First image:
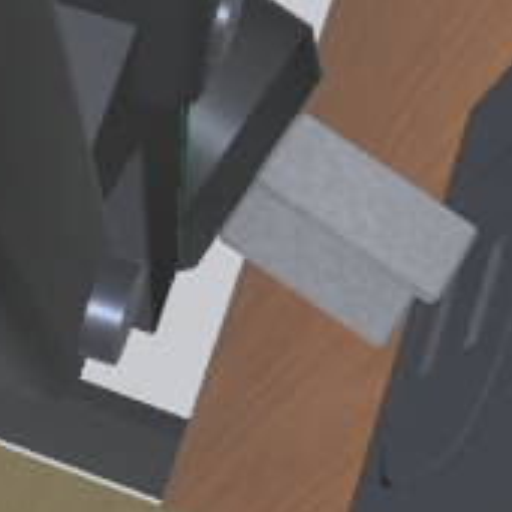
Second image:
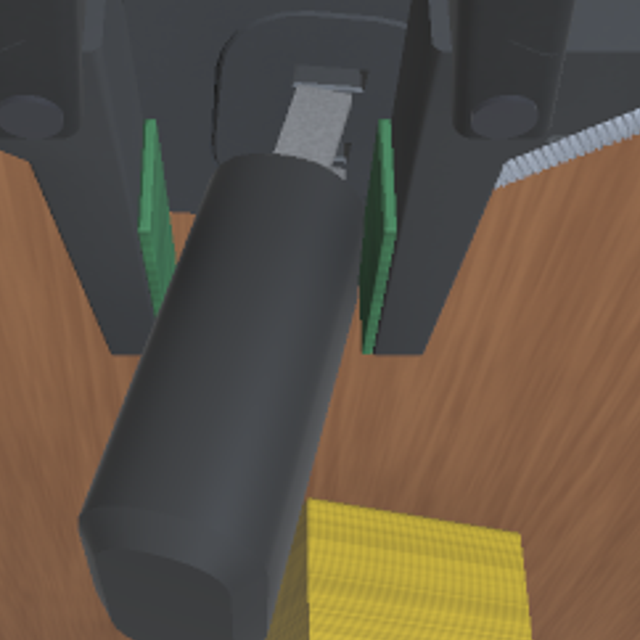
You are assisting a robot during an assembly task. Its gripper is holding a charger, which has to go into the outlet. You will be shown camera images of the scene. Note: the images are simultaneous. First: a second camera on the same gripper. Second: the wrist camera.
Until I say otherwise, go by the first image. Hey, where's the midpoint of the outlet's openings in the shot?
[461, 307]

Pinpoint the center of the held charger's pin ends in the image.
[429, 293]

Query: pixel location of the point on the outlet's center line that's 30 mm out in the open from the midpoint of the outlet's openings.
[83, 165]

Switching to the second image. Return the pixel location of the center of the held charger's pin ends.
[323, 130]

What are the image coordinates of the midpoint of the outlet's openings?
[322, 115]

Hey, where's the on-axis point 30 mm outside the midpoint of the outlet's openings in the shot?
[326, 327]

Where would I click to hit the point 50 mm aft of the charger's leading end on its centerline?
[201, 505]

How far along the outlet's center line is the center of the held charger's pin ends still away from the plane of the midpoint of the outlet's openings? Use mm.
3 mm

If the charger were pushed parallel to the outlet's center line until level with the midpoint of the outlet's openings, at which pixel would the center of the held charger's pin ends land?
[322, 113]

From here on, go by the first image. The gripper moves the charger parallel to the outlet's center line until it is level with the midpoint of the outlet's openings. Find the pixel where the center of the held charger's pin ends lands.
[463, 305]

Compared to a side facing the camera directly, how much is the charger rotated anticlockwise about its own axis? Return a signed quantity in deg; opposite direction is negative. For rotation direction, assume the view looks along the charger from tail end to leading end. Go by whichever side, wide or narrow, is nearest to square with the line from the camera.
24

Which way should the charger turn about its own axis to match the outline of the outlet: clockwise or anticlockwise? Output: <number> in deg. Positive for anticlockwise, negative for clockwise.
-6

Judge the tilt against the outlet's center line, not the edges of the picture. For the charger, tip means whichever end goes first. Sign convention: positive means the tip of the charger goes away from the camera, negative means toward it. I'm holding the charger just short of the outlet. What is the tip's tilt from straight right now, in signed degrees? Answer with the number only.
-3

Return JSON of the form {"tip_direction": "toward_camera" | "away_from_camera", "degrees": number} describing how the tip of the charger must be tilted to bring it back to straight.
{"tip_direction": "away_from_camera", "degrees": 3}

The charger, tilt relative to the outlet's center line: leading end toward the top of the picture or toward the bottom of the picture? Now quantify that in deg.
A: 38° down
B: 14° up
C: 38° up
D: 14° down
D
